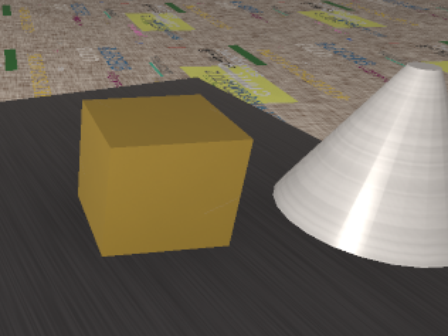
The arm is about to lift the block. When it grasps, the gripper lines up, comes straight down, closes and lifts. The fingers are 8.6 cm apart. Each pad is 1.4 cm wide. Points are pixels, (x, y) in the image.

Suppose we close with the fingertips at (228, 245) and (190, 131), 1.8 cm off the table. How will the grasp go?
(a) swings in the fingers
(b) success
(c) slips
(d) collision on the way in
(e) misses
b
